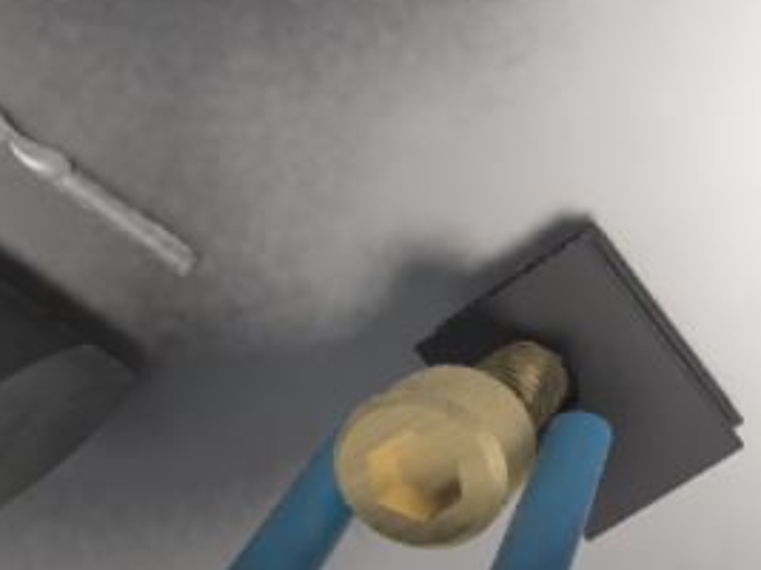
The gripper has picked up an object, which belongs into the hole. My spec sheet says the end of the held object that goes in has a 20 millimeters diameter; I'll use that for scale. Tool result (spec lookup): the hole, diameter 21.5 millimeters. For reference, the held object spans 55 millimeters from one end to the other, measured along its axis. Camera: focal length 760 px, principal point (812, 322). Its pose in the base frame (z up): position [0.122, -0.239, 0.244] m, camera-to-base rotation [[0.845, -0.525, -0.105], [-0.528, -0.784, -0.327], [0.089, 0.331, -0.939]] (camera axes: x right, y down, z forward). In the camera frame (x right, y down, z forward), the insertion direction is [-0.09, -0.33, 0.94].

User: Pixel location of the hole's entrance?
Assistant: (538, 386)
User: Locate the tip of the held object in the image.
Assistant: (528, 379)
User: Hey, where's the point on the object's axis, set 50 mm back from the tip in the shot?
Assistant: (429, 464)
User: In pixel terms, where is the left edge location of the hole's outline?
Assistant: (495, 388)
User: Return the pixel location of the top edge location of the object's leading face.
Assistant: (525, 344)
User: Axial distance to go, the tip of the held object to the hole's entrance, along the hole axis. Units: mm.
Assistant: 9.5 mm
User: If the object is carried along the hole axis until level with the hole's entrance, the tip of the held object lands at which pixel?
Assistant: (537, 364)
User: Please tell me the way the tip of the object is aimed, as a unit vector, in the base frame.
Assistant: [0.02, -0.13, -0.99]
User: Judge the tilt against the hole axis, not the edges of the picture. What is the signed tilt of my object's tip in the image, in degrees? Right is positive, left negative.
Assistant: 5°
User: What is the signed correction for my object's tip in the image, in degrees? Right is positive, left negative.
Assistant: -5°
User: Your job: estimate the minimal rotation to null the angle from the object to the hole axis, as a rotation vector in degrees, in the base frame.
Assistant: [7, 1, 0]
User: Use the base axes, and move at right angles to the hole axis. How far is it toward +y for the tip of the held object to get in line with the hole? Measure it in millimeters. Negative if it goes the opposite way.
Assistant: -4.9
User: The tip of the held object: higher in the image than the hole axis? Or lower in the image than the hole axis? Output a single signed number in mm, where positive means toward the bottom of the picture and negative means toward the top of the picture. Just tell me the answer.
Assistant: -6.2
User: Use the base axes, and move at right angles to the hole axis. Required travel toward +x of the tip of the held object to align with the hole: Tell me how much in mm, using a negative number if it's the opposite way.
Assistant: -3.8
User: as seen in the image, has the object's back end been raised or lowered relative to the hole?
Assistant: it's been raised.
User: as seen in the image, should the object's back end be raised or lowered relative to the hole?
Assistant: it should be lowered.
